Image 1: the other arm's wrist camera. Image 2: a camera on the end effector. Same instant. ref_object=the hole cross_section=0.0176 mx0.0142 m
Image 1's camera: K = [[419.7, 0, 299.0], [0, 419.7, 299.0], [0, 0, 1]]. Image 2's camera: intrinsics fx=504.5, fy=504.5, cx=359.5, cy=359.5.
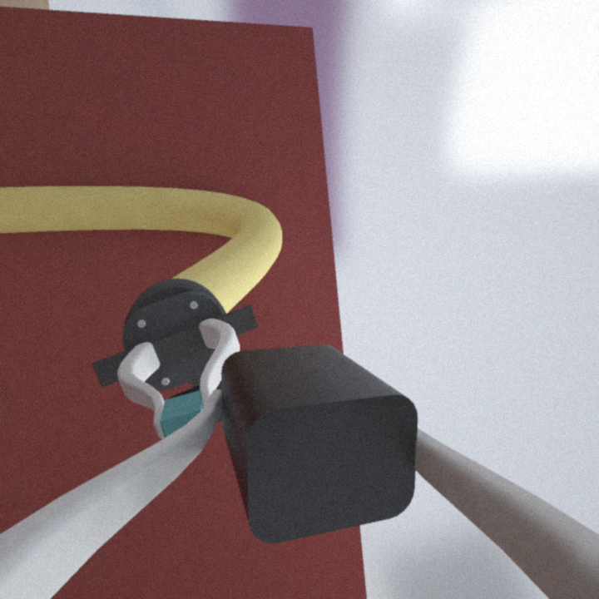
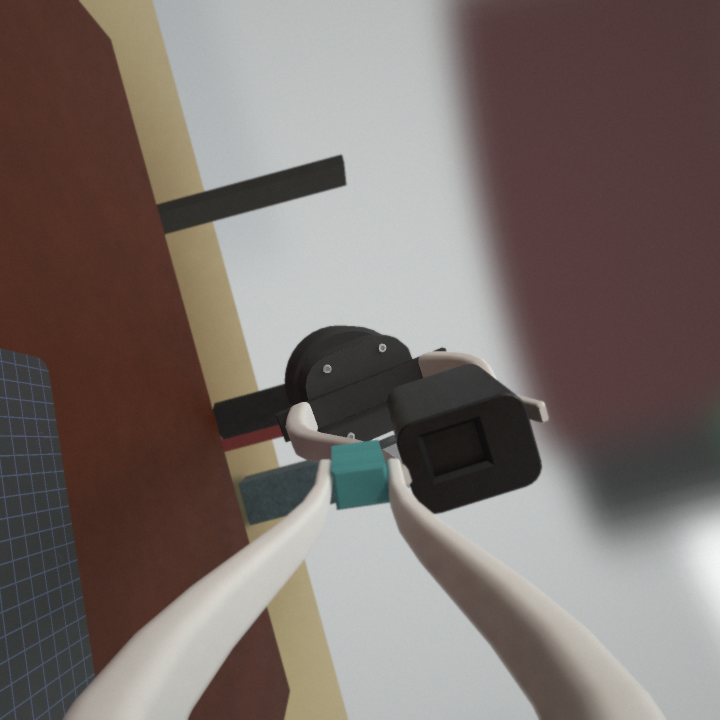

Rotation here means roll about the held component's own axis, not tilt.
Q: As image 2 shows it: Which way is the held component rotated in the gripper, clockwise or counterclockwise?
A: counterclockwise
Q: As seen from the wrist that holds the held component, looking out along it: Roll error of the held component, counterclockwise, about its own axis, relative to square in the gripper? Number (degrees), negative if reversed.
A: +7
